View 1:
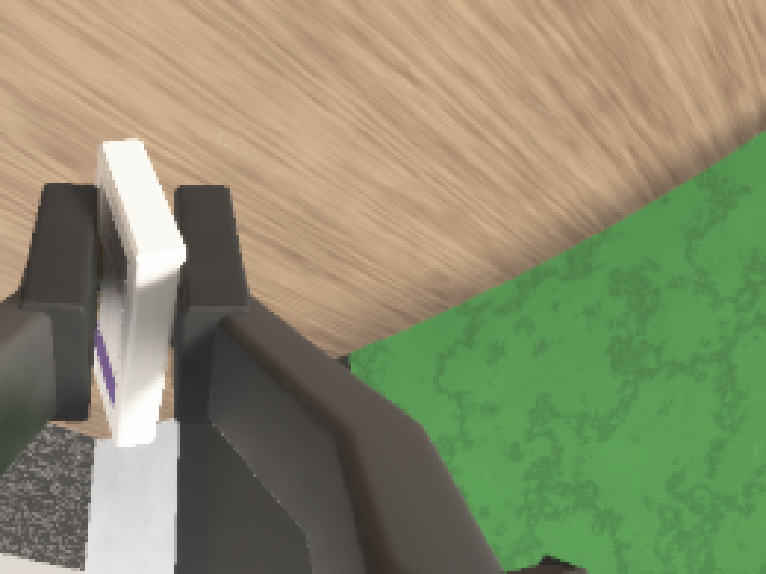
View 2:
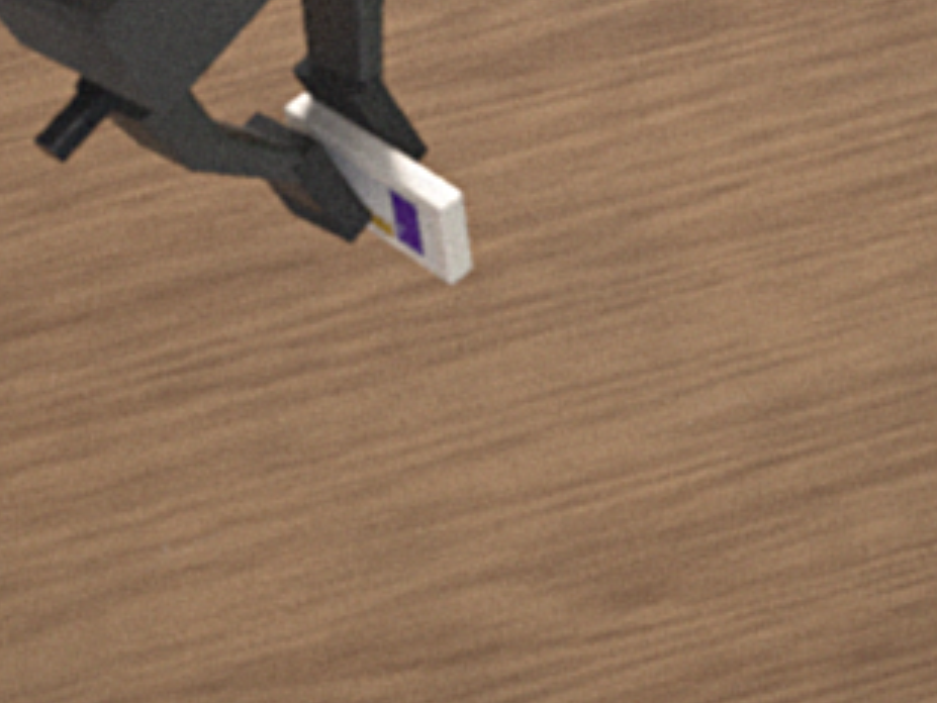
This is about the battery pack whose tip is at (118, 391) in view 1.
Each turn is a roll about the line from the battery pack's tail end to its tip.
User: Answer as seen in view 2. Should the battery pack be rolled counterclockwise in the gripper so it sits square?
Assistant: yes

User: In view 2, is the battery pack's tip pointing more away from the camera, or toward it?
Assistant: toward

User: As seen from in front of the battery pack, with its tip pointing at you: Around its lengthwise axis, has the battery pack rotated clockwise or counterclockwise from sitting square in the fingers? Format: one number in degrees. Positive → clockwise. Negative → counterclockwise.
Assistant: 14.8

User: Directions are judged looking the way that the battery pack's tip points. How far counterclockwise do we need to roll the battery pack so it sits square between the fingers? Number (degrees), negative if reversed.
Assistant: -14.8

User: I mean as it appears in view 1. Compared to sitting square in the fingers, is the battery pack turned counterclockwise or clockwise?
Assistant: counterclockwise
